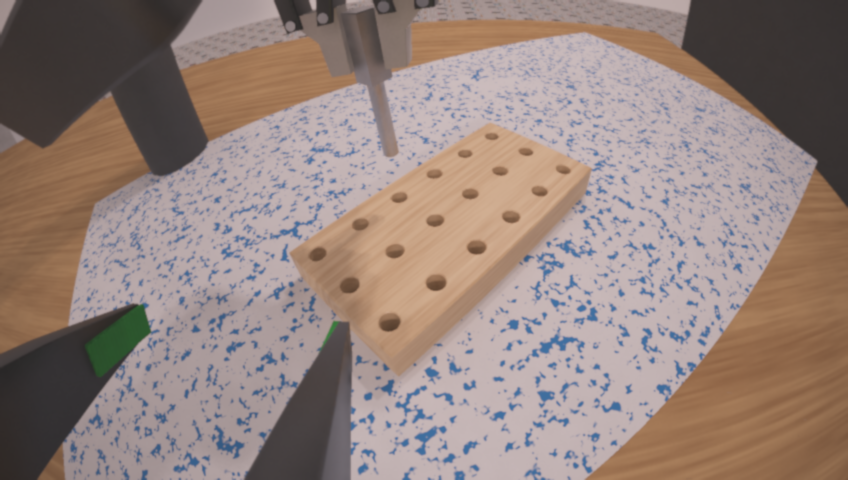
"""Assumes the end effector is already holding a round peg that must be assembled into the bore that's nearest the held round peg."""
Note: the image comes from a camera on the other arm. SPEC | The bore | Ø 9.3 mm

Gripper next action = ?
Tilt the round peg's rear end 3.1° to the right, pivoting on its tip. Move the round peg 1.1 mm away from the viewer. Then push it straight in.
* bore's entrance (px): (399, 196)
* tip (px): (391, 153)
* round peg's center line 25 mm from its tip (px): (381, 110)
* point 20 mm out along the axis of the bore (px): (394, 168)
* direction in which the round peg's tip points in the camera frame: [0.13, 0.67, 0.73]
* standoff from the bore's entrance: 29.8 mm
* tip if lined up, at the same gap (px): (392, 152)
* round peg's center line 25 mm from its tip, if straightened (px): (384, 110)
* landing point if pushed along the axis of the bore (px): (398, 198)
